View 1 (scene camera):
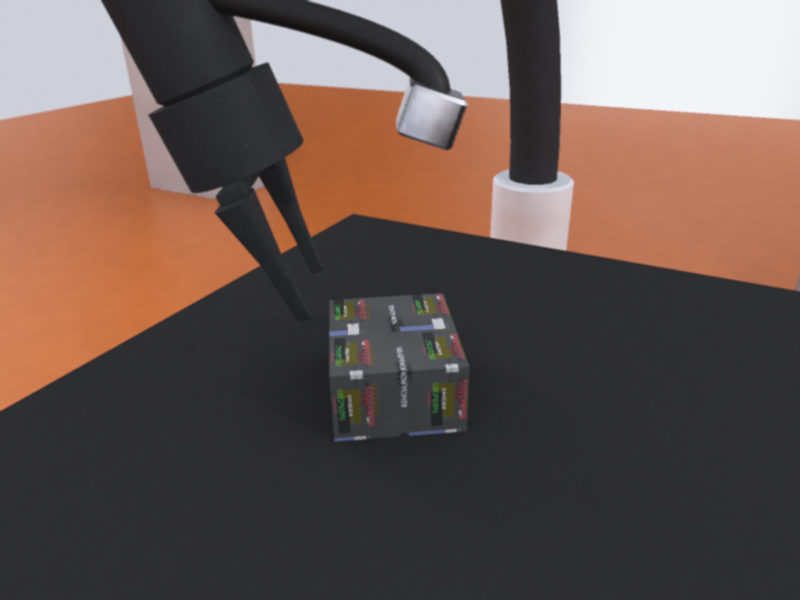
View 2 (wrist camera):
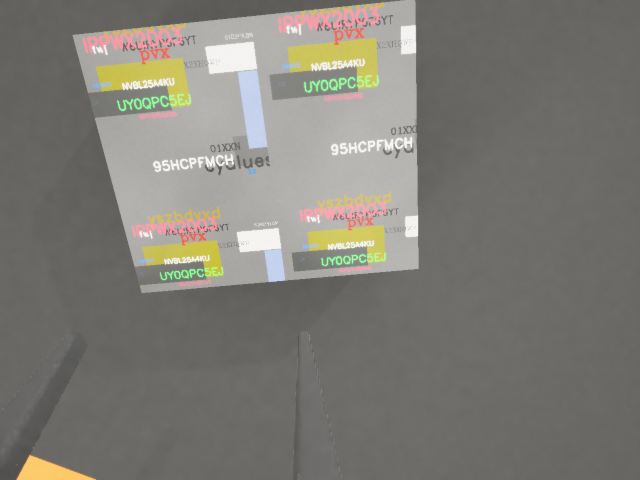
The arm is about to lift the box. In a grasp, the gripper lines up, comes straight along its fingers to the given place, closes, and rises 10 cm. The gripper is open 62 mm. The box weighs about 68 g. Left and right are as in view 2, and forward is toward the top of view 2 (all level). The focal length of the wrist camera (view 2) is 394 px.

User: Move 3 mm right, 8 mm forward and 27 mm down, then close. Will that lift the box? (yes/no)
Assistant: no

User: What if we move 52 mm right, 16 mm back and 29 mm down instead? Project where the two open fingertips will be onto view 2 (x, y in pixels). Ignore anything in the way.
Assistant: [274, 332] and [441, 331]

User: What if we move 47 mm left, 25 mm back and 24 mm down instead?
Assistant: [4, 361] and [174, 360]
